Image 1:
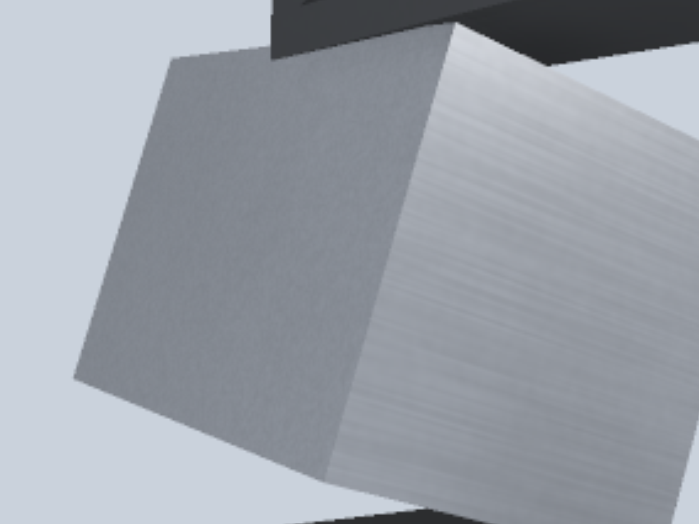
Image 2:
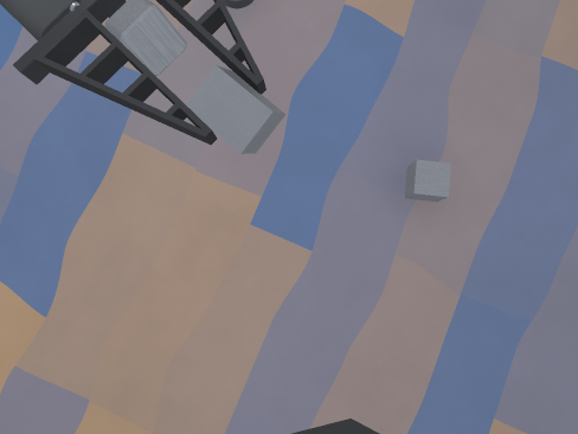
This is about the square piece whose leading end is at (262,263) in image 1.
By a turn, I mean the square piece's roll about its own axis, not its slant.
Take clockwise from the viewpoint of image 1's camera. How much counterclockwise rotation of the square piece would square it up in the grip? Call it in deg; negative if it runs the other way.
+17
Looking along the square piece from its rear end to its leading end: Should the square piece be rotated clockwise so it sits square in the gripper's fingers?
No
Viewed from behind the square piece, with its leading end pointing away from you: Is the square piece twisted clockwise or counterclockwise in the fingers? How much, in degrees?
Clockwise, 17°
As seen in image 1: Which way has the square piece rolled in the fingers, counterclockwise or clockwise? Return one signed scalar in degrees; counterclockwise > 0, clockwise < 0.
-17
